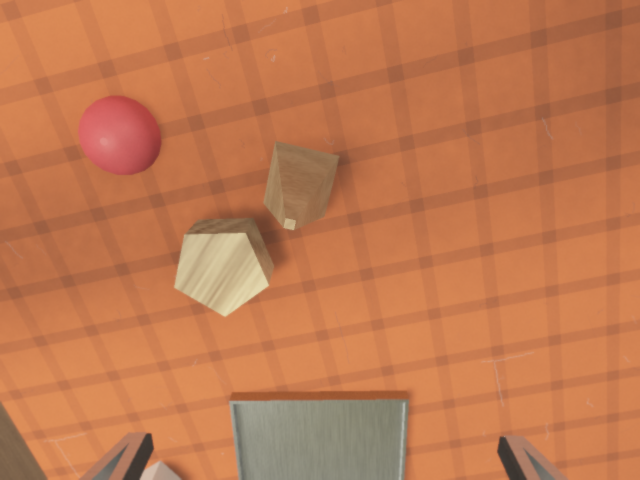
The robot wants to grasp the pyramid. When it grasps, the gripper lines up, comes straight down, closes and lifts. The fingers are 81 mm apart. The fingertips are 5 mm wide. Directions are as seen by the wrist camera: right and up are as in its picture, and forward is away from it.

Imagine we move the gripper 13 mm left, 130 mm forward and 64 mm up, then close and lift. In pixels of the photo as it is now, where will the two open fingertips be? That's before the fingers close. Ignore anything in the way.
(222, 209) and (373, 209)

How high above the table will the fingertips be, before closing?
73 mm

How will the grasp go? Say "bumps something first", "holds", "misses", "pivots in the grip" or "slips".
holds

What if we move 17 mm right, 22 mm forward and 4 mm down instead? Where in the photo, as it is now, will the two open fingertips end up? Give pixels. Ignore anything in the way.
(242, 417) and (526, 419)
